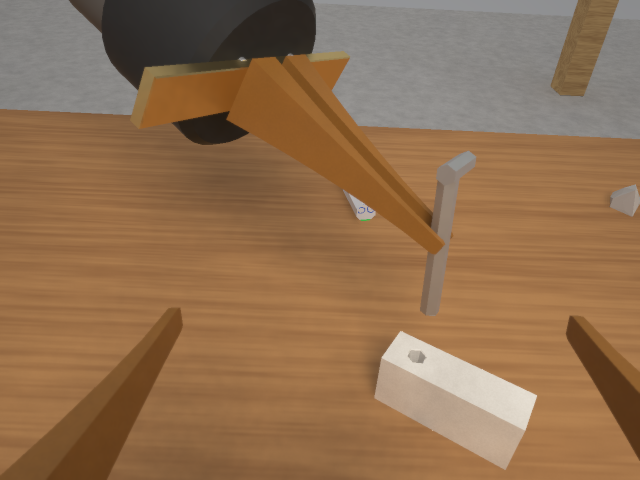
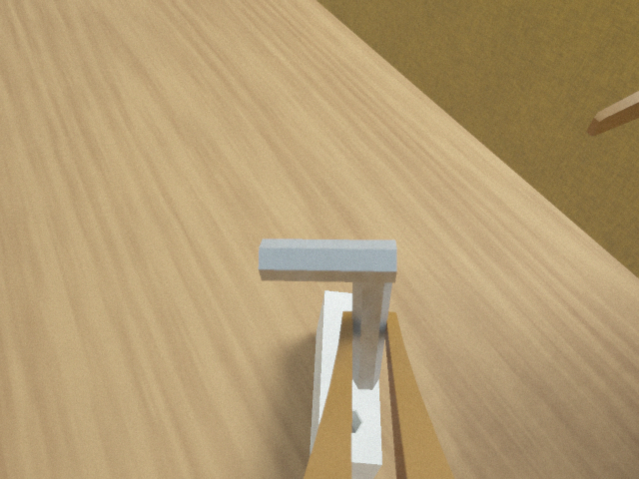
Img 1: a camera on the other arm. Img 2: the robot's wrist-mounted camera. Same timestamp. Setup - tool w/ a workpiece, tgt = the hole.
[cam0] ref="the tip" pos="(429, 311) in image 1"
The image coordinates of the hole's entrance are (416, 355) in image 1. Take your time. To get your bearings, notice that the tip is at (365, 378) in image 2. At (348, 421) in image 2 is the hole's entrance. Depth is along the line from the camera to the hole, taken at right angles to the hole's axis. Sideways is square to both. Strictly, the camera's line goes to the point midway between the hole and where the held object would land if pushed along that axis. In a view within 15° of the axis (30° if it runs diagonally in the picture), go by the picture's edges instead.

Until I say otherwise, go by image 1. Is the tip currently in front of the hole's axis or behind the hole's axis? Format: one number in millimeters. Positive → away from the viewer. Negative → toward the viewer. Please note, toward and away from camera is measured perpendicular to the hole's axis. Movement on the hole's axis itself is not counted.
0
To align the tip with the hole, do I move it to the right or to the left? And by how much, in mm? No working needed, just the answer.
1 mm left
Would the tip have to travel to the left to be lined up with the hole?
yes
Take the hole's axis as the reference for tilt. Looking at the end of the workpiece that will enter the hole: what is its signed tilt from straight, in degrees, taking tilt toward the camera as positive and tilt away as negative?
10°
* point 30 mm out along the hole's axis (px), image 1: (427, 310)
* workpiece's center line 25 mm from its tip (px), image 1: (436, 261)
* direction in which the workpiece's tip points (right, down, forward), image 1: [-0.03, 0.91, 0.42]
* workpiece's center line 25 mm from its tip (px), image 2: (367, 343)
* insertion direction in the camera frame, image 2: [-0.11, 0.67, 0.73]
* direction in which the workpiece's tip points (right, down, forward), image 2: [0.05, 0.59, 0.81]
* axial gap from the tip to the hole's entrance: 30 mm
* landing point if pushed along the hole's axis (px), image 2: (349, 418)
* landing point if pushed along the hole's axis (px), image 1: (418, 356)
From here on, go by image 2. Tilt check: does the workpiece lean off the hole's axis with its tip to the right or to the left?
right
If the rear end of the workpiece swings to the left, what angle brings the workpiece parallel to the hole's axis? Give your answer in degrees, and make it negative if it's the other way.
-6
